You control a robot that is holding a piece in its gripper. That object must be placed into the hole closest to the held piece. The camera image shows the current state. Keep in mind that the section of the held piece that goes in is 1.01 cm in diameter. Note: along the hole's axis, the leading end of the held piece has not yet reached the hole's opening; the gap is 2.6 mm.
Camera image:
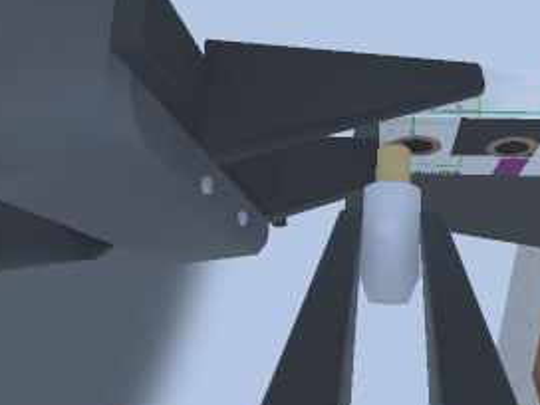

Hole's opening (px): (416, 146)
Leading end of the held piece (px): (394, 147)
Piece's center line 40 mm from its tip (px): (389, 281)
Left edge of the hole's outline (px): (399, 146)
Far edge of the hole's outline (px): (415, 152)
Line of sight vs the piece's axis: 66 degrees
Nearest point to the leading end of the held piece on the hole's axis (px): (416, 153)
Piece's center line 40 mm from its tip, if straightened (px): (391, 281)
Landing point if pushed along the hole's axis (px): (394, 139)
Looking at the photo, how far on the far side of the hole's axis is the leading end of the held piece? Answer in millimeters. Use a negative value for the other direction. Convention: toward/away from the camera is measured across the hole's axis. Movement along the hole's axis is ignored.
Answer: -5
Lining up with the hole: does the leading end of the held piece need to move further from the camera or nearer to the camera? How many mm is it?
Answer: Further, 5 mm
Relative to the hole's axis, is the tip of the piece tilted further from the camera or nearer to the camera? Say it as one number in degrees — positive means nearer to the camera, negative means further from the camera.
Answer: 0
